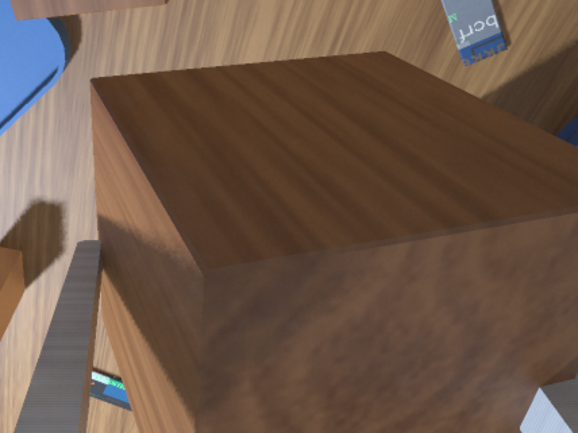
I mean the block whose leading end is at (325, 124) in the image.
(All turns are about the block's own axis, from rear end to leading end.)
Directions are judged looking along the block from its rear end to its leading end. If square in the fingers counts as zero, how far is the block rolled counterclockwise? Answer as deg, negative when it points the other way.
-16
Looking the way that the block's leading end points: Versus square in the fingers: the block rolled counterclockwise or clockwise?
Clockwise
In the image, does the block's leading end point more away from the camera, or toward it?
Toward
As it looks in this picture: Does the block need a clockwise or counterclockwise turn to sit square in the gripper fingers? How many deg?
16° clockwise
